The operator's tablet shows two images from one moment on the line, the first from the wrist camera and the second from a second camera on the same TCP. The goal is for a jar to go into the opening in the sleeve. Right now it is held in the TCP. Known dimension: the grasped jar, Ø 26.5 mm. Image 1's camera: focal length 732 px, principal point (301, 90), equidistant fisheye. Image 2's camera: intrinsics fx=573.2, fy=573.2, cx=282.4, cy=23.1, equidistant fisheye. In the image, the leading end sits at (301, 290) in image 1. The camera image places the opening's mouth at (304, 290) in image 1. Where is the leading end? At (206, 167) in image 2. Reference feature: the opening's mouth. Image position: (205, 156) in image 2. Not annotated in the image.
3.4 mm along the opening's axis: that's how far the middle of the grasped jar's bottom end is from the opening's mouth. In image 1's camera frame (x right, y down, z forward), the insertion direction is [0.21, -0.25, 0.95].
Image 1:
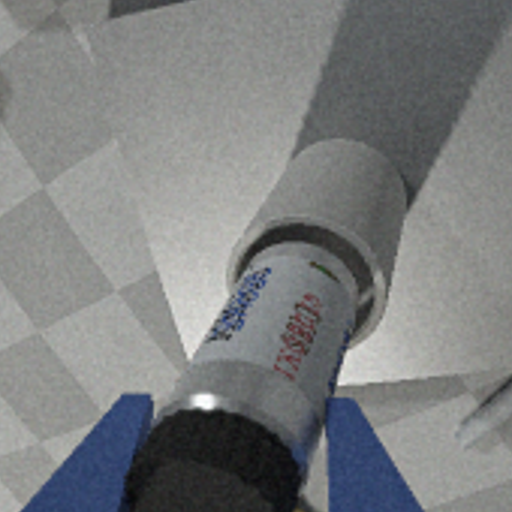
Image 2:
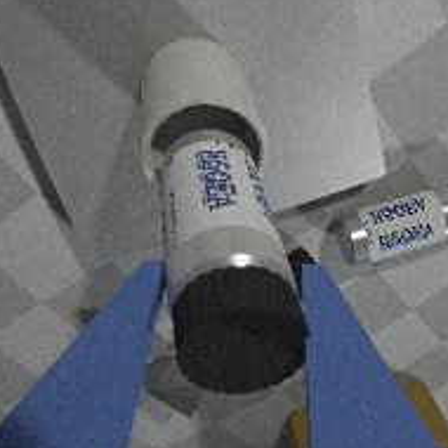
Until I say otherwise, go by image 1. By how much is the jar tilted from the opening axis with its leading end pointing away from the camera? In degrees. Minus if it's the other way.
0
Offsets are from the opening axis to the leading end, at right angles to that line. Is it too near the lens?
Yes
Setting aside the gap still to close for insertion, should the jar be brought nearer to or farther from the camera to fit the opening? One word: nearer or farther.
farther
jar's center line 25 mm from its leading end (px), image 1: (274, 353)
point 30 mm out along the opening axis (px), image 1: (272, 365)
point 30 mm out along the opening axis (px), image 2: (216, 216)
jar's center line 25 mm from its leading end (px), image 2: (216, 218)
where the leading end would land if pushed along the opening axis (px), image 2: (205, 162)
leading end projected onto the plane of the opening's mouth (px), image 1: (304, 283)
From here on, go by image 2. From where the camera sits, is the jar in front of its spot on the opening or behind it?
behind
